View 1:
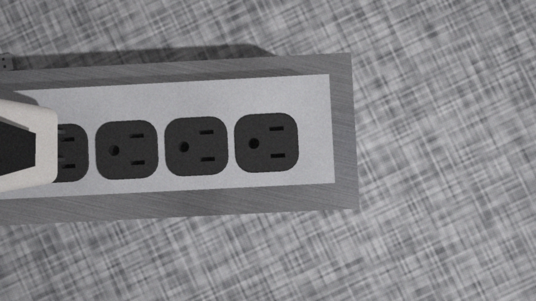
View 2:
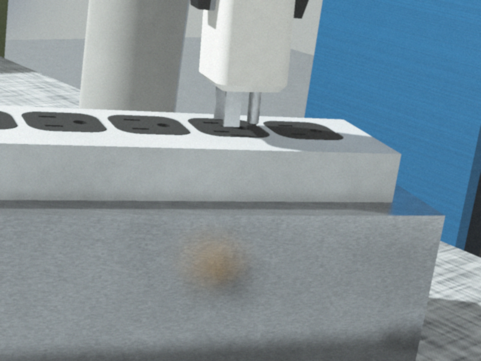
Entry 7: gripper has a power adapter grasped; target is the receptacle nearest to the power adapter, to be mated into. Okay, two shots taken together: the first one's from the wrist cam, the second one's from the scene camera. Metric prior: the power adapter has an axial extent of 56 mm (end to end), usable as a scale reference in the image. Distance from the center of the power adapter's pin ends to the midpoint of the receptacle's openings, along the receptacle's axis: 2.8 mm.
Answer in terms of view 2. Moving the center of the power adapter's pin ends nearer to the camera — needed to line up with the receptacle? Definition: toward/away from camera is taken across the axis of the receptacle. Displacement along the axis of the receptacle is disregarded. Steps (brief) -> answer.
View 2: tip at (238, 123), receptacle at (228, 127)
View 1: tip at (47, 145), receptacle at (57, 153)
Let g be the gap along the axis, d the offset away from view 2's camera, and s the offset to the right in view 2
s ≈ 3.7 mm
In view 2 it looks 2.1 mm out along the axis: 0.97 g + 0.24 d = 2.1
In view 1 it looks -3.5 mm across the axis (down is positive): 0.95 d - 0.31 s = -3.5
Solving: g = 2.8 mm, d = -2.5 mm
Answer: no

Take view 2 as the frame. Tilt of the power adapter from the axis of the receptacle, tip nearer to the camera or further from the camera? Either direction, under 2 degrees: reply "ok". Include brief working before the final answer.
If it were straight, the power adapter would be seen about 76° from end-on
It's seen about 77° from end-on
Its back end leans 77 - 76 = 1° further from the camera, so its tip points nearer to the camera
Answer: ok

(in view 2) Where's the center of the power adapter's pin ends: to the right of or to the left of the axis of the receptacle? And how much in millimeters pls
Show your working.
Tip at (238, 123), receptacle at (228, 127)
Gap along the axis ≈ 2.8 mm
Pushed straight in, it lands at (237, 130)
Its miss has a component of 9.4 px to the right
Scale that way ≈ 2.52 px/mm
Offset = 9.4 / 2.52 = 3.7 mm
Answer: 3.7 mm right

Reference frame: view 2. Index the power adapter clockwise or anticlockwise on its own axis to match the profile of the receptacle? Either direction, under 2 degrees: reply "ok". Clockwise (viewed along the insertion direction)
anticlockwise
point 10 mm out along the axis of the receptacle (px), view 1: (43, 153)
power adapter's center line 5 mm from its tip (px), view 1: (41, 145)
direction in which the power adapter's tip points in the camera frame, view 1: [-0.03, -0.01, 1.00]
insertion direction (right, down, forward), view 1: [0.02, 0.02, 1.00]
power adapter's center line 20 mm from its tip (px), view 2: (242, 73)
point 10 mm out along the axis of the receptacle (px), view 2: (231, 103)
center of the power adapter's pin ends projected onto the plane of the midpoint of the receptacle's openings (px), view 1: (51, 145)
